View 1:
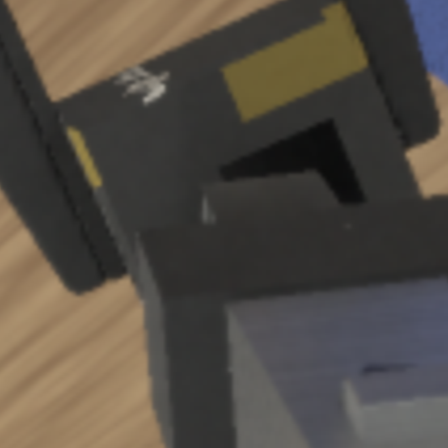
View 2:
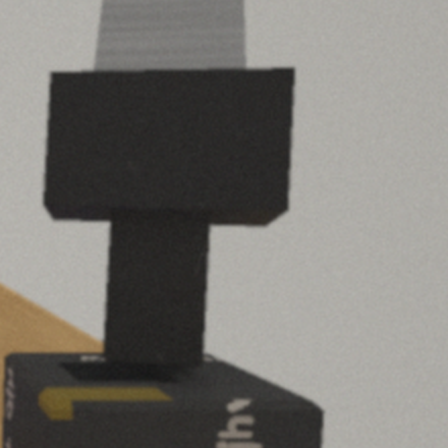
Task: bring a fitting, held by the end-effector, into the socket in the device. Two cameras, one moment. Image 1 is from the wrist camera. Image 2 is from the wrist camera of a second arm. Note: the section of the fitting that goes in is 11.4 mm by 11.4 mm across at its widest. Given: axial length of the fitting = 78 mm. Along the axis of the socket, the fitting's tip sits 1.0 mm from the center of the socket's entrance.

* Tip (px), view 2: [150, 361]
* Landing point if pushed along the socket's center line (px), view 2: [150, 369]
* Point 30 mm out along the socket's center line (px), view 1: [375, 261]
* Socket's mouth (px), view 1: [298, 198]
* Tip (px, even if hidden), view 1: [259, 231]

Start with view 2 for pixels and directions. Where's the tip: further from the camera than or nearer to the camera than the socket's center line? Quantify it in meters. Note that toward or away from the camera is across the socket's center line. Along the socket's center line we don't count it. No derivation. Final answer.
0.0027 m further

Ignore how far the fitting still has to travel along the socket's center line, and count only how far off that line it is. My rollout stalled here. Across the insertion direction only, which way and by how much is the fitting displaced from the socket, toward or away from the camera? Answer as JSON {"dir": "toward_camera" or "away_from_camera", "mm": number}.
{"dir": "away_from_camera", "mm": 2.7}
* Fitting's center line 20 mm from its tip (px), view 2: [158, 202]

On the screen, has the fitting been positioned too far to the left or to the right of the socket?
It has been positioned too far to the right.

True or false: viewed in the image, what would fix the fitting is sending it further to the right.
False
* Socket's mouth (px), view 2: [114, 371]

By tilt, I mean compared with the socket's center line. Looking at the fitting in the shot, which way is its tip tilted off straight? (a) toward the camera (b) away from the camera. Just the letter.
a
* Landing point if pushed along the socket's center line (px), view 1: [257, 229]
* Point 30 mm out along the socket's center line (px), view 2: [124, 124]
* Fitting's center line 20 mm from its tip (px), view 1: [302, 308]

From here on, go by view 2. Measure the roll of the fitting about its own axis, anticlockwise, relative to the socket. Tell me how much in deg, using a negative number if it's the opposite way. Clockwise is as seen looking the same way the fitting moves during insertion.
-17
